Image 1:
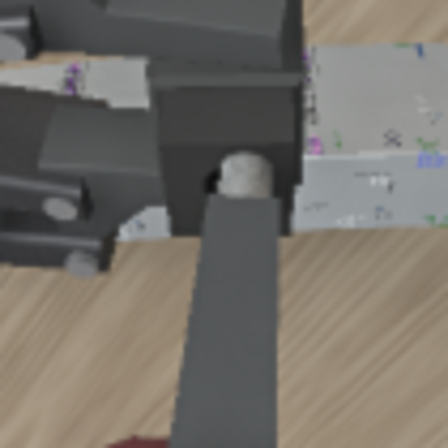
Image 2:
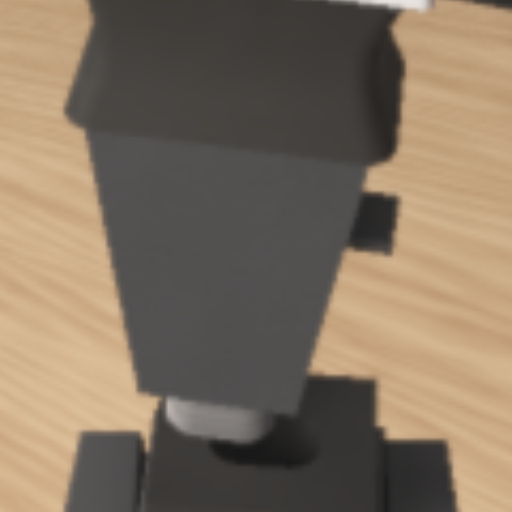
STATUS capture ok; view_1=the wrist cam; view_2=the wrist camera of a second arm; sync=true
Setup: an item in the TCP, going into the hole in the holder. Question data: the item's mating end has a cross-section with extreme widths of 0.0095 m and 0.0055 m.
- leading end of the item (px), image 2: (221, 412)

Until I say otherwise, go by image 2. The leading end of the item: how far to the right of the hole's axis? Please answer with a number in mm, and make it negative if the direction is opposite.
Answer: -3.8
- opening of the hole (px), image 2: (265, 438)

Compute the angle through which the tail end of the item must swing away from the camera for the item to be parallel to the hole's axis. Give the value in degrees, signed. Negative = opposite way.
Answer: 5

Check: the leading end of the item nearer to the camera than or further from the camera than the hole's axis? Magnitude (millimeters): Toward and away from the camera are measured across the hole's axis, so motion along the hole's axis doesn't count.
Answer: further, 2.3 mm

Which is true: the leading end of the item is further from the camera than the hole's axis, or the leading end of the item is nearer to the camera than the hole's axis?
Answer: further

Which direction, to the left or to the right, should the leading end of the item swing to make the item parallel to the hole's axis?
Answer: right

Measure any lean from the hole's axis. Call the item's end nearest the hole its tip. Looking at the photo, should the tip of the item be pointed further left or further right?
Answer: It should be pointed further right.
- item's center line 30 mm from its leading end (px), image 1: (226, 416)
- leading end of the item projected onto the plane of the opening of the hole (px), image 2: (221, 415)
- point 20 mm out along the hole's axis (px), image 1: (229, 342)
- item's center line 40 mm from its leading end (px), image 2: (240, 59)
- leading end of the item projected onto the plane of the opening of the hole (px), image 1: (246, 172)
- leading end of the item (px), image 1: (246, 175)
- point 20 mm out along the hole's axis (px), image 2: (272, 275)
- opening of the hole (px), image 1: (229, 192)
